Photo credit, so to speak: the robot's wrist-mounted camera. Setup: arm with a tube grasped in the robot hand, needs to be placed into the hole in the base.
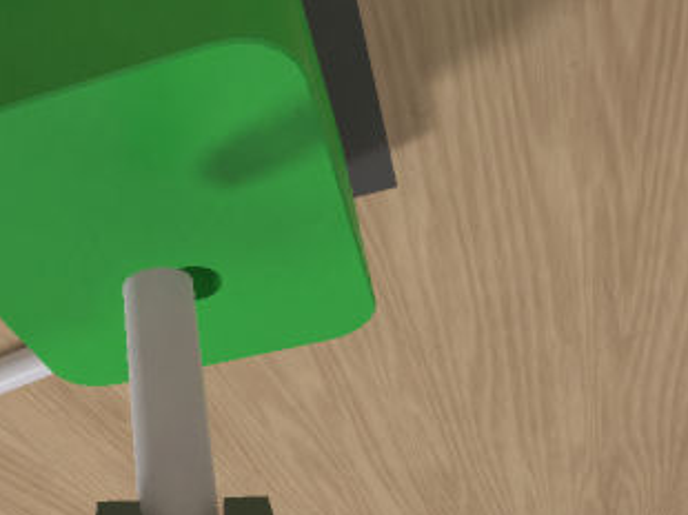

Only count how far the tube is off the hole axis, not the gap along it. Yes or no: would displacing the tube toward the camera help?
No
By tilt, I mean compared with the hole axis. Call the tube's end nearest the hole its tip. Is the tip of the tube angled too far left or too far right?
Too far left
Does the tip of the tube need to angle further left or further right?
Further right
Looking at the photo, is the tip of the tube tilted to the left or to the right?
To the left.
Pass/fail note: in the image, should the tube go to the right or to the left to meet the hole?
To the right
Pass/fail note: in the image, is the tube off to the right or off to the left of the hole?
Off to the left
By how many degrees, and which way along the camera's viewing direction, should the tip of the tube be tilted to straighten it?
4.9° away from the camera
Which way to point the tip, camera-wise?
Away from the camera.
